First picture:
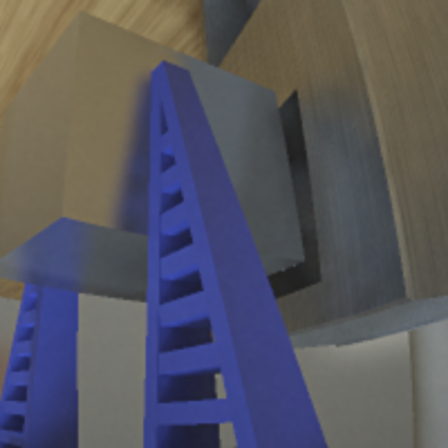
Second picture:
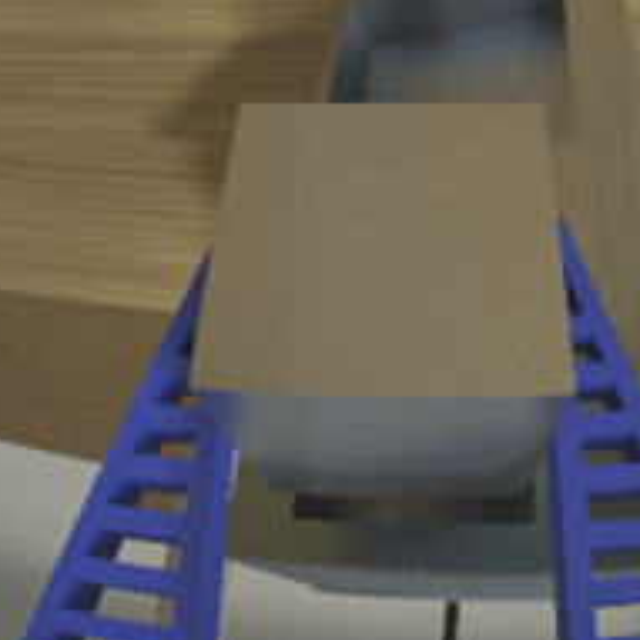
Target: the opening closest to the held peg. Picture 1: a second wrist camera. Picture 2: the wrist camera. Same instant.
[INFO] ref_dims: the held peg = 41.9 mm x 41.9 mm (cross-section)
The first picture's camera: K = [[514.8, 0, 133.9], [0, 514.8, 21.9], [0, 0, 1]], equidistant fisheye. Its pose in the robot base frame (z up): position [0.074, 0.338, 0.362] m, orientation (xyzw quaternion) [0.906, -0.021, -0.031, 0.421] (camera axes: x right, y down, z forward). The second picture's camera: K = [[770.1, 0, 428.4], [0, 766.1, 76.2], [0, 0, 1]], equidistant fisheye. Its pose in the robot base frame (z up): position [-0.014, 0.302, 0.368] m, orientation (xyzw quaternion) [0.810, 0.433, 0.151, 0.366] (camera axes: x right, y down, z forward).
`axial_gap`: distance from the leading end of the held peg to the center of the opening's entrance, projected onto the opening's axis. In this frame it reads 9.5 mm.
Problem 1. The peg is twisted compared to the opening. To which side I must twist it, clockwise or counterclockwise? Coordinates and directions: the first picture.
Clockwise
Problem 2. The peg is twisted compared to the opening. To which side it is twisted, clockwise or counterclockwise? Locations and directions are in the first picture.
Counterclockwise
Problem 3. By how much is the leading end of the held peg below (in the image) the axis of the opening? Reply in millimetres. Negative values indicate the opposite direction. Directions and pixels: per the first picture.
-1.3
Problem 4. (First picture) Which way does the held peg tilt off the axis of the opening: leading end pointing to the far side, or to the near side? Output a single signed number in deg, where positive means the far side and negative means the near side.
17
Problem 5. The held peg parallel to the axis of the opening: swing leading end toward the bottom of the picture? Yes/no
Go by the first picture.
No
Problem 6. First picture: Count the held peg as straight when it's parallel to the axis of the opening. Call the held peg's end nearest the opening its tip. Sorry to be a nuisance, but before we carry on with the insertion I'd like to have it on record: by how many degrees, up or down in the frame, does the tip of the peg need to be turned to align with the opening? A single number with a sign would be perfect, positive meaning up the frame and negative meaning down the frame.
+6°
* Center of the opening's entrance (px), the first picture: (263, 212)
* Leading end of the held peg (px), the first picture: (227, 204)
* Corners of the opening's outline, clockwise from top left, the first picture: (296, 88), (321, 281), (229, 315), (224, 166)
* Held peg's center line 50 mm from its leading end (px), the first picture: (32, 152)
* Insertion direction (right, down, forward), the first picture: [0.97, 0.18, 0.16]
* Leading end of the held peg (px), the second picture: (399, 384)
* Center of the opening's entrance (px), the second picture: (415, 408)
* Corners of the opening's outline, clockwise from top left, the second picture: (322, 309), (536, 292), (533, 523), (290, 518)
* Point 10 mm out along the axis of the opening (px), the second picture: (397, 390)
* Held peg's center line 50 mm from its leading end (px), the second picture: (385, 240)
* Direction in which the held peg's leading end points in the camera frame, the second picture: [0.00, 0.69, 0.72]
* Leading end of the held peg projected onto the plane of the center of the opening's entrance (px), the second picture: (416, 401)
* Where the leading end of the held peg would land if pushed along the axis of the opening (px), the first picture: (262, 207)
